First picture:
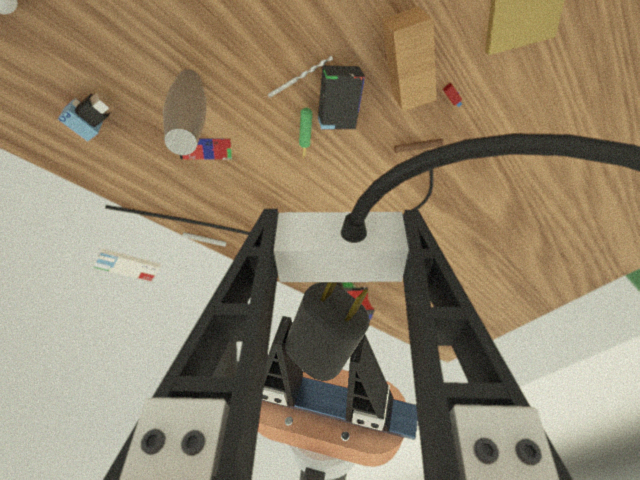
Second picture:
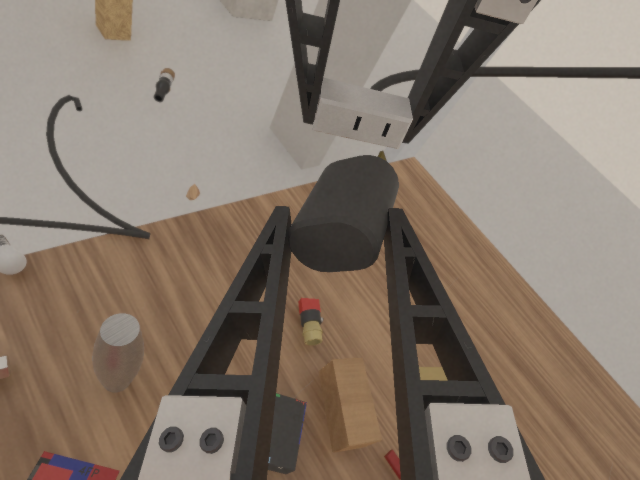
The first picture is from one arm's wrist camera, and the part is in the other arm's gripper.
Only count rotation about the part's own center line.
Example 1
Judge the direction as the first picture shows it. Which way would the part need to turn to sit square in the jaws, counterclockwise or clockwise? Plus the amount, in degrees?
23 degrees counterclockwise

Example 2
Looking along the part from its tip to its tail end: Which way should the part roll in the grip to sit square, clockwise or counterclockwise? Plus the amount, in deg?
23 degrees counterclockwise

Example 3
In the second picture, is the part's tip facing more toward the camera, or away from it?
Away

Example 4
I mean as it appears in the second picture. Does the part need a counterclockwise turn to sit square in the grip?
No

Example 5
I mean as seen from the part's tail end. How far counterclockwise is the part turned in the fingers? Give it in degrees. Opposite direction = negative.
23
